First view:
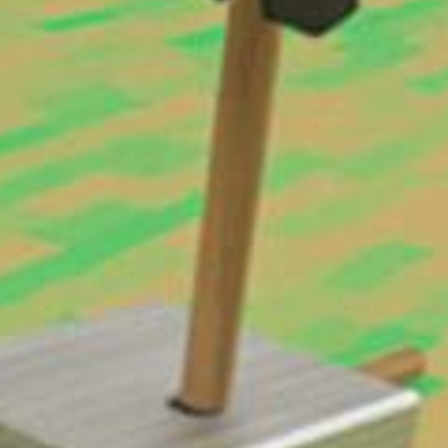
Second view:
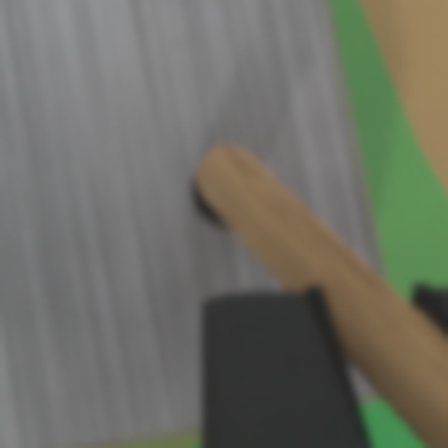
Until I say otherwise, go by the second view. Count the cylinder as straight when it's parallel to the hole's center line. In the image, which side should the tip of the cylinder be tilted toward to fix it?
Right

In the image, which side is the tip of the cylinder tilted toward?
Left

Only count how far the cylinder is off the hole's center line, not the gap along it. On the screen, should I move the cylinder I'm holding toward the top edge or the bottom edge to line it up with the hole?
bottom

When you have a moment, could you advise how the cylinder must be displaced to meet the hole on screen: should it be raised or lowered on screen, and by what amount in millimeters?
Lowered, 1.1 mm

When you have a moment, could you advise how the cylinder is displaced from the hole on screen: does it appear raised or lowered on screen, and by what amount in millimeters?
Raised, 1.1 mm

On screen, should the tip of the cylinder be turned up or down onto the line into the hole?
down

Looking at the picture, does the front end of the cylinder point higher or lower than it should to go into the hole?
higher

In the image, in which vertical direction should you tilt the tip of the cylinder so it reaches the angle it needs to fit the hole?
Down
